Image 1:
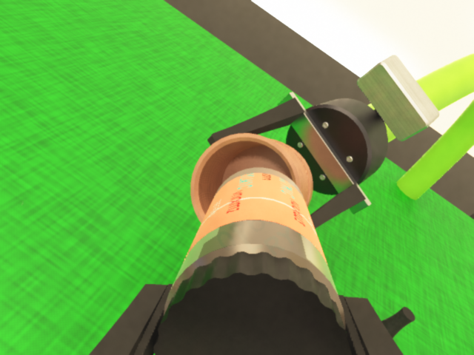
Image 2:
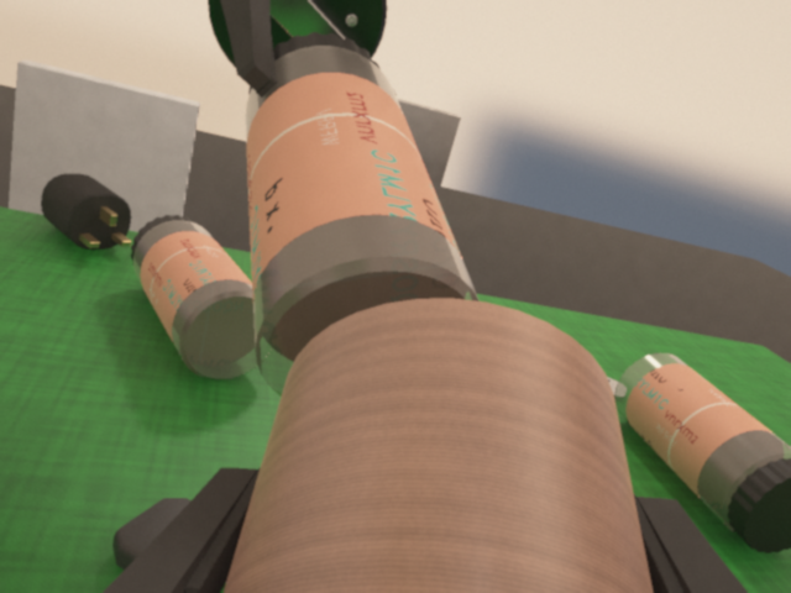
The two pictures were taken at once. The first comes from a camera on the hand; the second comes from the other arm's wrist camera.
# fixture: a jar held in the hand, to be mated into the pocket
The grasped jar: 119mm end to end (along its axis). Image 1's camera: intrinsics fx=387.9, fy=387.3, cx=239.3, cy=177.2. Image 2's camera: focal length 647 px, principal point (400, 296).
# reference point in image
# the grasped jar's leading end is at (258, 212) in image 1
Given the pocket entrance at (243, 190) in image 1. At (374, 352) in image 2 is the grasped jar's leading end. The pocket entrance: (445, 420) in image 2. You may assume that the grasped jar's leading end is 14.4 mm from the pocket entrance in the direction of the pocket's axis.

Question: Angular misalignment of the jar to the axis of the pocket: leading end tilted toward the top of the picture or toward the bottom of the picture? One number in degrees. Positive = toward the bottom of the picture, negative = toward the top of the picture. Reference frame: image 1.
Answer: -12.0
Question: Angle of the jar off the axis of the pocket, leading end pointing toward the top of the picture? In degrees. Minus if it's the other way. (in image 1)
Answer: 12.0
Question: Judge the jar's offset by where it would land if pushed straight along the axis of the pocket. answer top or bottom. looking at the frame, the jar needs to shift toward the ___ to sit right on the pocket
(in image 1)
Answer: top
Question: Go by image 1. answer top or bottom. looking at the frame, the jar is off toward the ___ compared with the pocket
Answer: bottom
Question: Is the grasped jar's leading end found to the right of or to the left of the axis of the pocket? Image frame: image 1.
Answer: right
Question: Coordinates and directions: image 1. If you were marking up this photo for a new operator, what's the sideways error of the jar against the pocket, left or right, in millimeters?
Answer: Right, 12 mm
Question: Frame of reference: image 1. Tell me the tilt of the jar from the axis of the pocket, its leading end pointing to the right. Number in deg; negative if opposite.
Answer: -10.9
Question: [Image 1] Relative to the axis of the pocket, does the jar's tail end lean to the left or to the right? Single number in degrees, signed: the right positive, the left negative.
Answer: 10.9
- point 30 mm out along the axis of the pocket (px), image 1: (229, 192)
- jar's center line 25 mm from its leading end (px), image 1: (257, 228)
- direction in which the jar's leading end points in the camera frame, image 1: [0.06, -0.22, 0.97]
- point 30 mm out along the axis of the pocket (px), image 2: (450, 319)
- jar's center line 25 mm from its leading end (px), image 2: (357, 277)
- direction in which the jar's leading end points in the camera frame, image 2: [0.19, 0.68, -0.71]
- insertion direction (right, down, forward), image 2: [-0.09, 0.66, -0.75]
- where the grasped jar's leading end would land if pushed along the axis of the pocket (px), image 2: (365, 403)
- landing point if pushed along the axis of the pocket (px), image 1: (263, 210)
